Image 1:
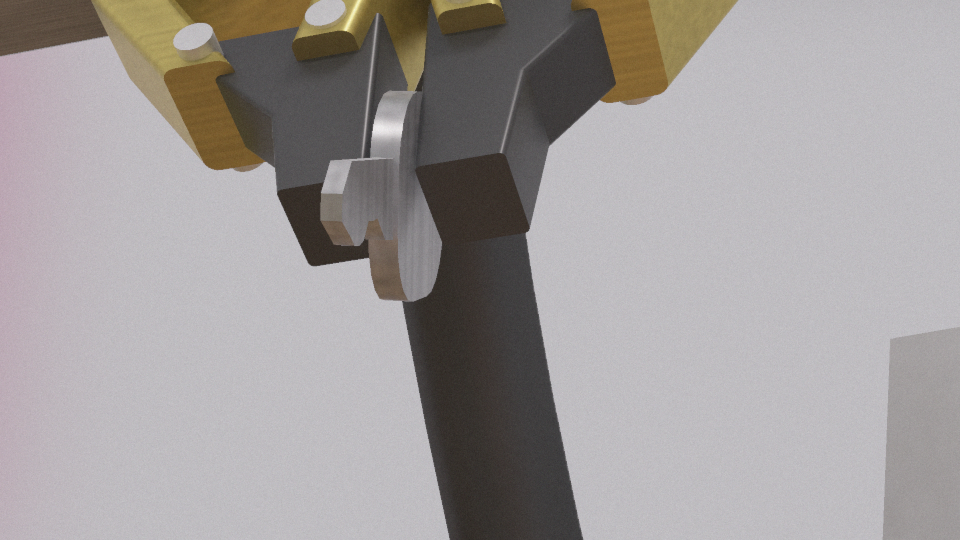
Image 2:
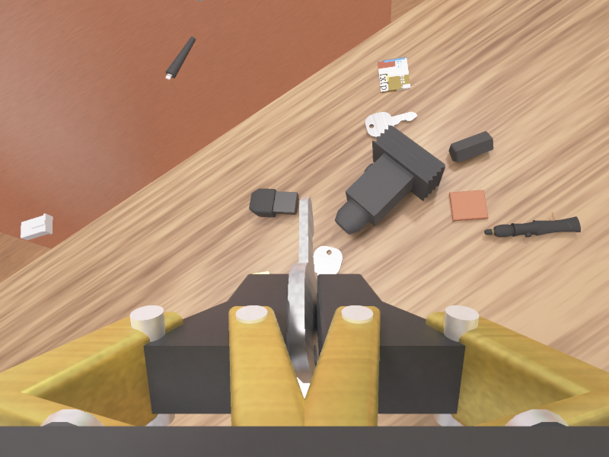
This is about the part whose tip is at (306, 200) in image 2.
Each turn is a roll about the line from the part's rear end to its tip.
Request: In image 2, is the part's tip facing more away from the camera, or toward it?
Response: away
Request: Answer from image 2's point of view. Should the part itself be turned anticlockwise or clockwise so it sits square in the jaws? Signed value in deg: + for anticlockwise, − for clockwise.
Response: -11
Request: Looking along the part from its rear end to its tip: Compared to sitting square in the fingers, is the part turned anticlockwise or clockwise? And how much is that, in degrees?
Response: 11° anticlockwise
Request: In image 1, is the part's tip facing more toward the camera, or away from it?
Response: toward
